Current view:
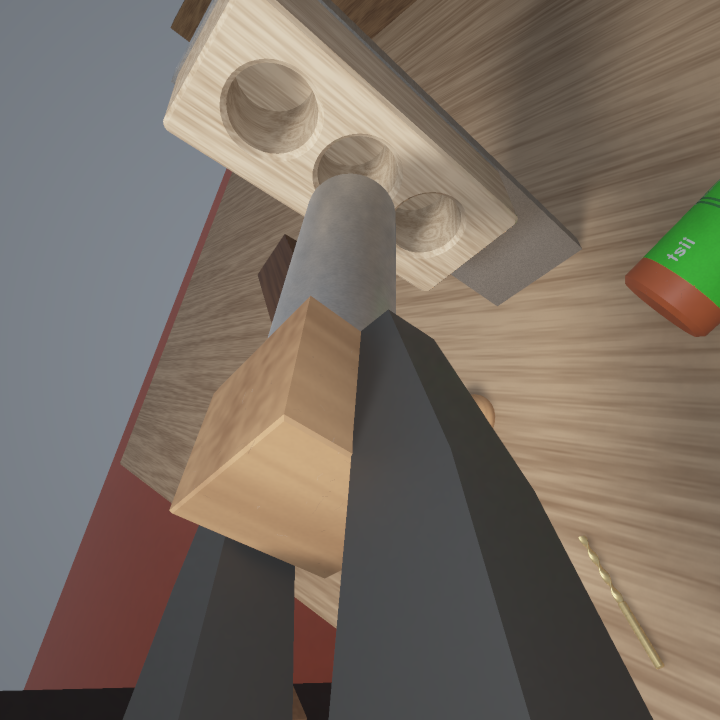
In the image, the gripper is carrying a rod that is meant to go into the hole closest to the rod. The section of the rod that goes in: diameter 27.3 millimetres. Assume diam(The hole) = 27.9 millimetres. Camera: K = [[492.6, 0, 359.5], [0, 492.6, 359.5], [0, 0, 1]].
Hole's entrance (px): [358, 177]
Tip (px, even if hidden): [351, 214]
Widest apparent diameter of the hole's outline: 81 px
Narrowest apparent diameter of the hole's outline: 72 px
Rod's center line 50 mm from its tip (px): [337, 309]
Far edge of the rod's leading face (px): [355, 248]
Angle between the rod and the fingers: 8°
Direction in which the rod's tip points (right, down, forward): [0.05, -0.66, 0.75]
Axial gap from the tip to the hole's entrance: 24.8 mm
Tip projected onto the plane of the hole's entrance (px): [347, 169]
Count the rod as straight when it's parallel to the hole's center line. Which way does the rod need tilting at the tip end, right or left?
Left
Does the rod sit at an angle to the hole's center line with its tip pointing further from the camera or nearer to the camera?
Further
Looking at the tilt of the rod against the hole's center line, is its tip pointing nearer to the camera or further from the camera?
Further
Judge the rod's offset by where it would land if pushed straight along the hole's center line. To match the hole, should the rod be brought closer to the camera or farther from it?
Farther
